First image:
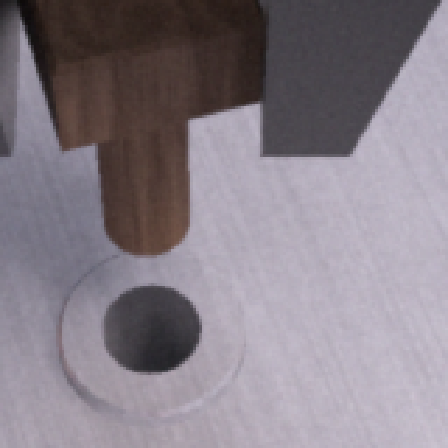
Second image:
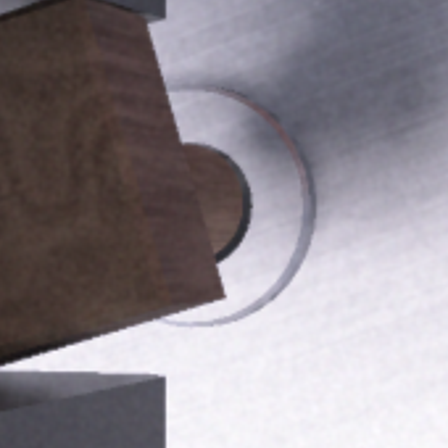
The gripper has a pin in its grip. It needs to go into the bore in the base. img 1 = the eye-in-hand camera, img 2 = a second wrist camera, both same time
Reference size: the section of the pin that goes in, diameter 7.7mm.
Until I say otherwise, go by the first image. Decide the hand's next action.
Move the pin 4 mm toward the camera. Then slide it straight in.
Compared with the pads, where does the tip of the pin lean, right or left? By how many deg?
0.0°
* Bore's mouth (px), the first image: [151, 329]
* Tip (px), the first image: [147, 218]
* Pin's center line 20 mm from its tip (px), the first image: [139, 91]
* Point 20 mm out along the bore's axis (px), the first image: [144, 221]
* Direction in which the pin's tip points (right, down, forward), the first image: [0.00, 0.56, 0.83]
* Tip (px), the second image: [185, 203]
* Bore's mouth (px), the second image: [190, 206]
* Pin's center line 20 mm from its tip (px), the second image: [86, 198]
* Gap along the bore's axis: 14 mm
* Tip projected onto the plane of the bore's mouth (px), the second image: [242, 205]
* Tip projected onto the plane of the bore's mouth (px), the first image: [151, 291]
